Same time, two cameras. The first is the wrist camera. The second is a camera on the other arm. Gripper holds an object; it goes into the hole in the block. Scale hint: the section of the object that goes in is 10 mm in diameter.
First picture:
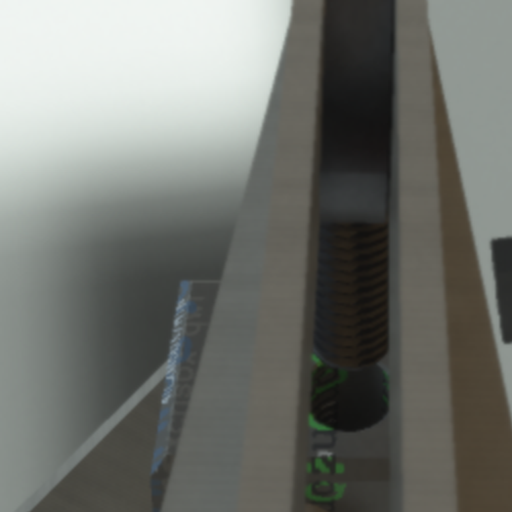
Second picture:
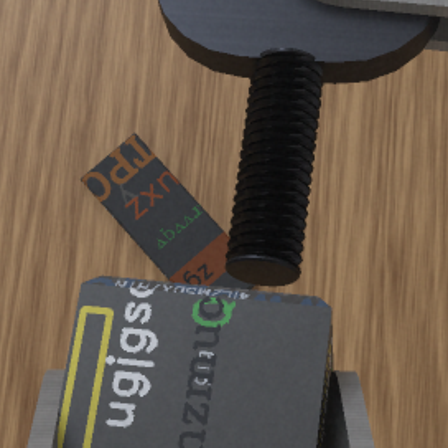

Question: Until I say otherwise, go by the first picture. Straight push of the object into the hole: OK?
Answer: Yes. It's lined up and straight, so push it straight in.
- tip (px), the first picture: (350, 336)
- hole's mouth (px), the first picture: (349, 391)
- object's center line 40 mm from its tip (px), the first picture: (358, 51)
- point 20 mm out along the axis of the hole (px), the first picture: (352, 265)
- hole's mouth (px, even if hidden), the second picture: (253, 342)
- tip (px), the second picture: (261, 273)
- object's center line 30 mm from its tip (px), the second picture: (288, 66)
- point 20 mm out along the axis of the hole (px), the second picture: (272, 195)
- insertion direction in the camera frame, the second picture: [-0.14, 0.93, -0.33]
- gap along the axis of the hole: 9.1 mm
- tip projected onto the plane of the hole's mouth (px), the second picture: (252, 342)
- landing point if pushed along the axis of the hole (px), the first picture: (348, 391)
